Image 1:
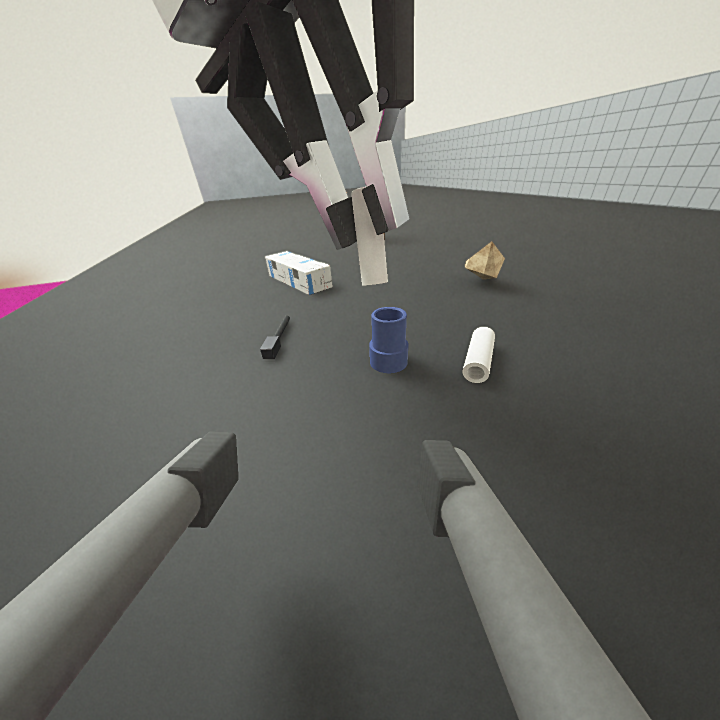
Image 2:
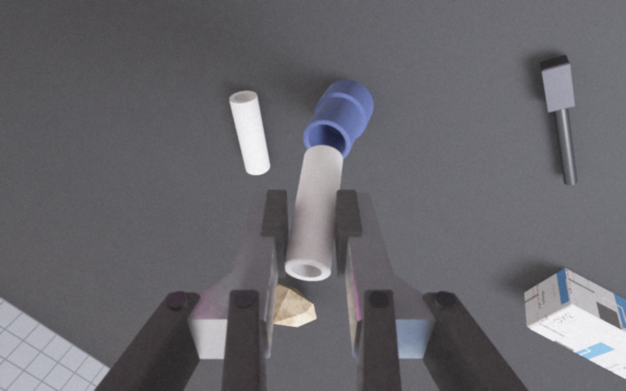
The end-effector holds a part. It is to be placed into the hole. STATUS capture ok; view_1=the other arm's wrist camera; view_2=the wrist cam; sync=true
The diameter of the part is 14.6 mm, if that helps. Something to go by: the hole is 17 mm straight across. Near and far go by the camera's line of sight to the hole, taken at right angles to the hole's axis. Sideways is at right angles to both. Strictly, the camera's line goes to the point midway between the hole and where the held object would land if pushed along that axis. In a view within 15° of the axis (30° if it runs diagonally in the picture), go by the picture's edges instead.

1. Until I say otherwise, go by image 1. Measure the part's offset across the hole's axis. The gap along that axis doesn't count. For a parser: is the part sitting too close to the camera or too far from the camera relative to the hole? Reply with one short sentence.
It is too close to the camera.
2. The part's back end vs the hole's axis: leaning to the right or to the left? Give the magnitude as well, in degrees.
Left, 5°
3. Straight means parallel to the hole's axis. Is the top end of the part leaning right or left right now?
Left
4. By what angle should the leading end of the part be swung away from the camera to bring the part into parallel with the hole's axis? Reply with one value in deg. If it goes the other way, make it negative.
16
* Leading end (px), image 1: (374, 283)
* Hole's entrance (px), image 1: (389, 313)
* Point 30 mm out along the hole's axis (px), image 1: (389, 264)
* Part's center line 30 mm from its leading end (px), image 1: (368, 225)
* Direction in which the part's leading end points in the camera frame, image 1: [0.13, 0.94, 0.32]
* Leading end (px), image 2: (323, 158)
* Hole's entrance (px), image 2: (326, 142)
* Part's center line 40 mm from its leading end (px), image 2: (309, 253)
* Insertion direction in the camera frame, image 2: [0.33, -0.63, 0.70]
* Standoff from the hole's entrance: 20.8 mm
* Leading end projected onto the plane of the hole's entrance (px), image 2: (339, 130)
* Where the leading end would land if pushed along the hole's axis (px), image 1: (375, 317)
